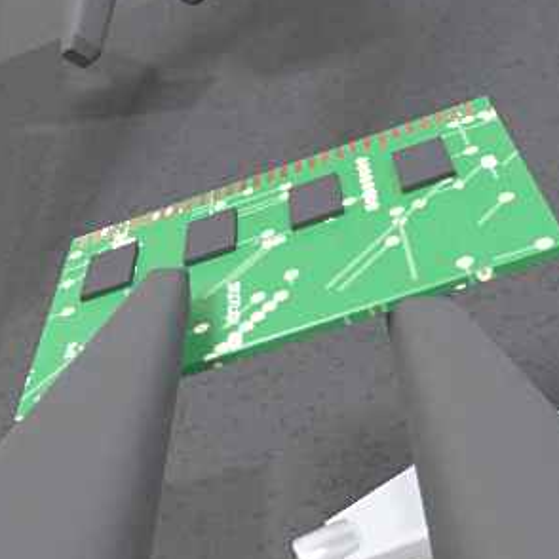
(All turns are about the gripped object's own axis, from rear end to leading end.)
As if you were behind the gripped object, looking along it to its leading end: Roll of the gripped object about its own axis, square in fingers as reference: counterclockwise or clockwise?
counterclockwise

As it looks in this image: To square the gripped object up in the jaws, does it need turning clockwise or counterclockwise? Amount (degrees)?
clockwise, 19.2 deg

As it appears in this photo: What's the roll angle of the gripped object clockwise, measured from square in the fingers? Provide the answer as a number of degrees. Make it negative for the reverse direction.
-19.2
